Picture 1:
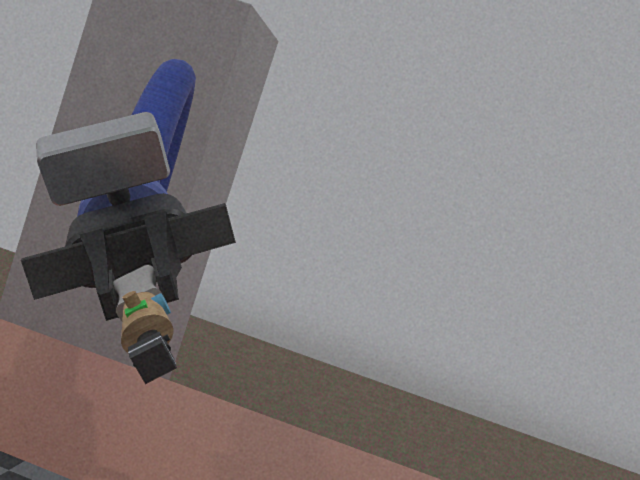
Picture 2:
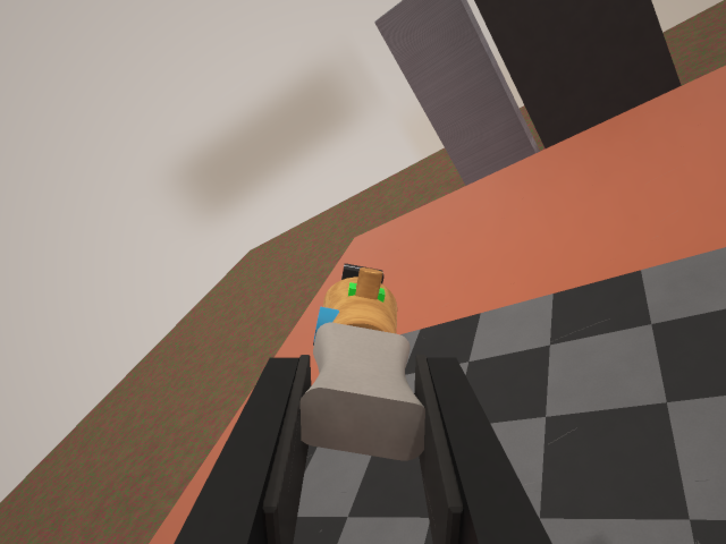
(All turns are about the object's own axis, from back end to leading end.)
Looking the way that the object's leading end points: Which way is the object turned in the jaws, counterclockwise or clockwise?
Clockwise
